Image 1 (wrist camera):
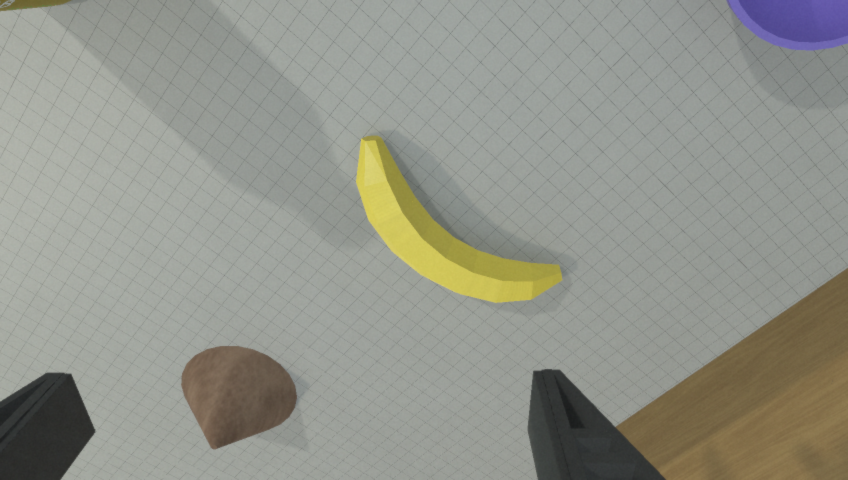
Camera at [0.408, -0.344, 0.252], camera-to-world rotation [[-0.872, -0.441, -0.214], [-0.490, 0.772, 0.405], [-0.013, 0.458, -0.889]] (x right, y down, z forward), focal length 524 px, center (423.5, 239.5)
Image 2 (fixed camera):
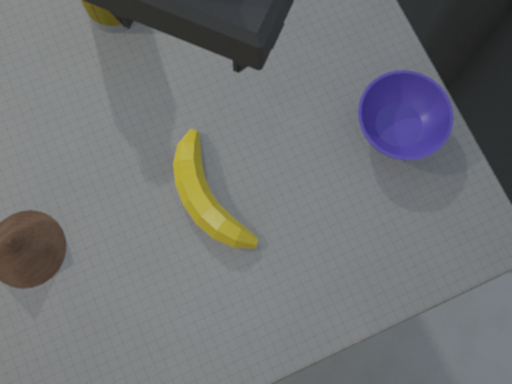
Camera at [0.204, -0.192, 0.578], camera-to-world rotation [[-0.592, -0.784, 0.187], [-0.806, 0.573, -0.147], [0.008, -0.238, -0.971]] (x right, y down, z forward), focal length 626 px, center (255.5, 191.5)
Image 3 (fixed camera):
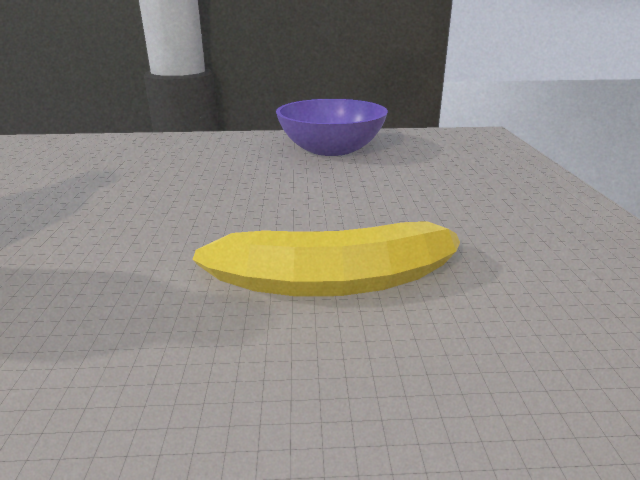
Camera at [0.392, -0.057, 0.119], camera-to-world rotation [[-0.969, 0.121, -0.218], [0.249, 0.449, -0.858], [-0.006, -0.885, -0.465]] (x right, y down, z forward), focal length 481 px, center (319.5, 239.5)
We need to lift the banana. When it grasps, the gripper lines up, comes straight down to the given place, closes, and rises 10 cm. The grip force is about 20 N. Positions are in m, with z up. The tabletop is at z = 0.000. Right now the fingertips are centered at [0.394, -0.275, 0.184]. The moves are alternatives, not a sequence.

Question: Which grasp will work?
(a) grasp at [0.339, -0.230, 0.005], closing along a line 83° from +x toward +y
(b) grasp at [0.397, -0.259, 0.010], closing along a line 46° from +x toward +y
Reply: (a)

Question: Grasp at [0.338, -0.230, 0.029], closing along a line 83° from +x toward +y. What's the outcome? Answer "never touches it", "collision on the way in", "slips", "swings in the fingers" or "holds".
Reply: never touches it

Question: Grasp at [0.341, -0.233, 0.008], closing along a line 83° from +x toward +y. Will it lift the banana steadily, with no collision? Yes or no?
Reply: Yes

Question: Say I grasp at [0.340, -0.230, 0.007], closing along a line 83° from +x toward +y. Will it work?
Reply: Yes

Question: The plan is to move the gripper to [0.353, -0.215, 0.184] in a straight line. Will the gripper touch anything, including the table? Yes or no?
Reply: No

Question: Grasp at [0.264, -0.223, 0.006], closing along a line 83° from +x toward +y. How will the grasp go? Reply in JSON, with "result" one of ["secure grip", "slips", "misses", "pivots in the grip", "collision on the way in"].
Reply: {"result": "misses"}

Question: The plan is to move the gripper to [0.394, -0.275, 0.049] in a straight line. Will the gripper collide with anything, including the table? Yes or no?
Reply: No

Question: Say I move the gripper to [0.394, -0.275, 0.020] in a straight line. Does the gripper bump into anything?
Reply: No

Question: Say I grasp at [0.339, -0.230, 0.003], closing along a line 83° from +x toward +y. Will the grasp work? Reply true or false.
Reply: true
